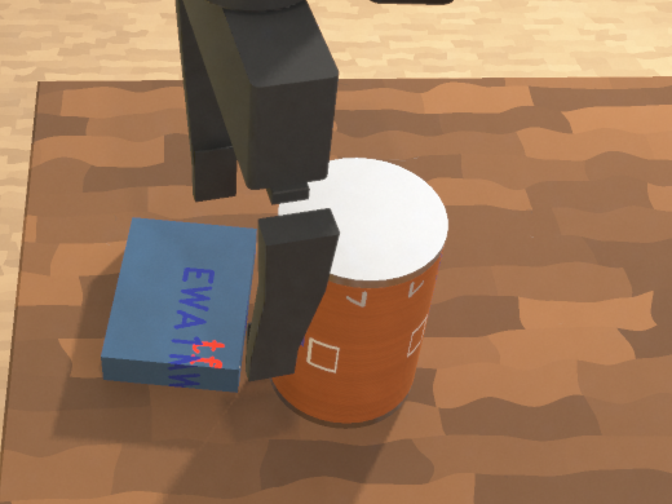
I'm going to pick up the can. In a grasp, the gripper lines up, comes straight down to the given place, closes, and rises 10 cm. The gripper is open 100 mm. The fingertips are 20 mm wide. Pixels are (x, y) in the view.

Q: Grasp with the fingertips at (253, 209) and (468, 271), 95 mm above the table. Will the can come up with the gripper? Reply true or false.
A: true
